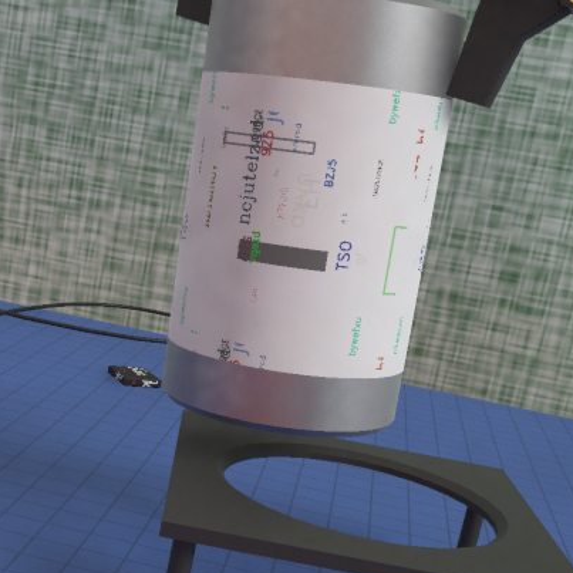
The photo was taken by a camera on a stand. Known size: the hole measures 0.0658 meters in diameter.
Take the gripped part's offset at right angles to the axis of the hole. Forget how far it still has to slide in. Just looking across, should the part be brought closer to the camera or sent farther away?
closer

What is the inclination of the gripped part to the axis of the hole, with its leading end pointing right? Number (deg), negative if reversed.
3

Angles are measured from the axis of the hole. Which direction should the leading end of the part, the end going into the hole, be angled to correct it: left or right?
left

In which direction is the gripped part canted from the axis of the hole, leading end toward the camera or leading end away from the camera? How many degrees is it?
Toward, 1°

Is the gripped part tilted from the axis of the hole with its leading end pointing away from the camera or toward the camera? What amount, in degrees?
Toward, 1°

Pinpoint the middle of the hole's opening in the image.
x=359, y=489

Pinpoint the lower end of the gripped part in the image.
x=275, y=406

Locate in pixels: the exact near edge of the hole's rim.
x=356, y=533

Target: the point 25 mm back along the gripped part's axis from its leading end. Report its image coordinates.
x=290, y=309

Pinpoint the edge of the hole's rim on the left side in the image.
x=226, y=460

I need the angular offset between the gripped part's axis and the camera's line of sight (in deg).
77°

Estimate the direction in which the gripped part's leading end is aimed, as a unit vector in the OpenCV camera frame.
[-0.12, 0.96, 0.25]

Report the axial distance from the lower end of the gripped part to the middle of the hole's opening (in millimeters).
11.6 mm

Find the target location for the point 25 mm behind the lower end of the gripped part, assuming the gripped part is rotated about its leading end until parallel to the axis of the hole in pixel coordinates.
x=295, y=310

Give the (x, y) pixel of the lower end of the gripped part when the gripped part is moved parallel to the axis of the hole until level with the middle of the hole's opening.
x=266, y=449
